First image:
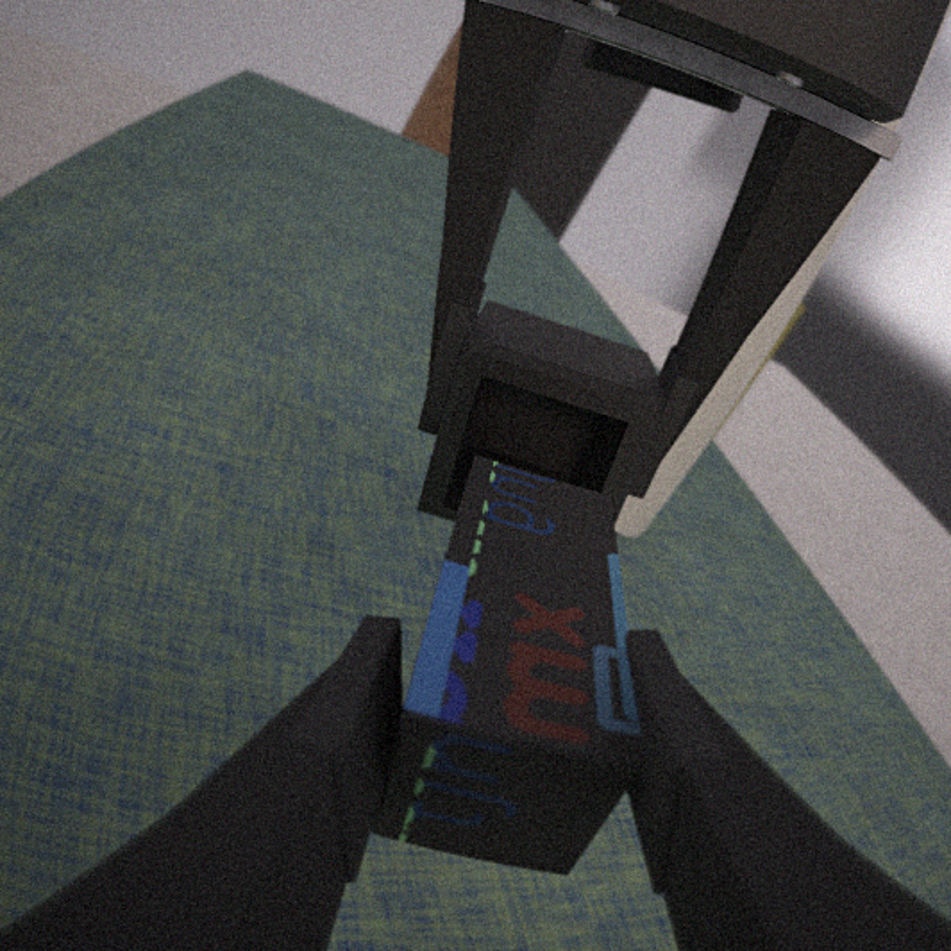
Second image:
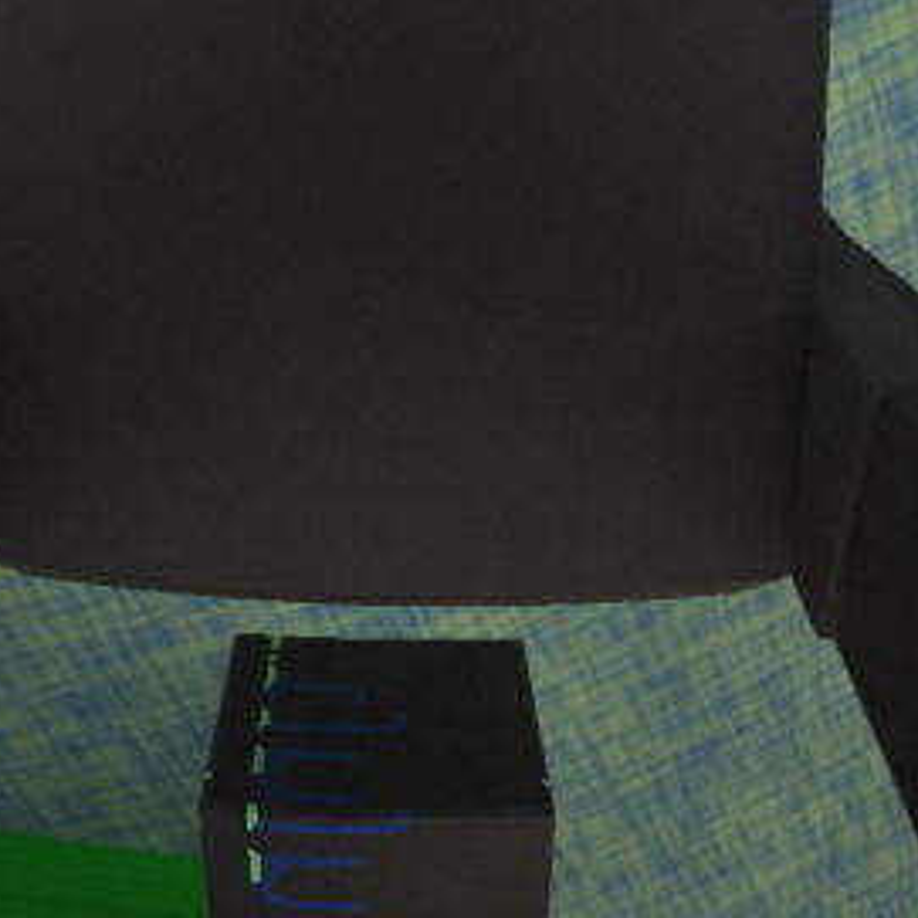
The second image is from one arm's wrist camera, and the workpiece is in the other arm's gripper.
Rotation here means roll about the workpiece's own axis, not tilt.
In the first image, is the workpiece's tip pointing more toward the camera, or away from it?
Away
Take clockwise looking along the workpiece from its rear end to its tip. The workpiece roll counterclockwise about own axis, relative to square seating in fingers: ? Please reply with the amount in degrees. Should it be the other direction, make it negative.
-14
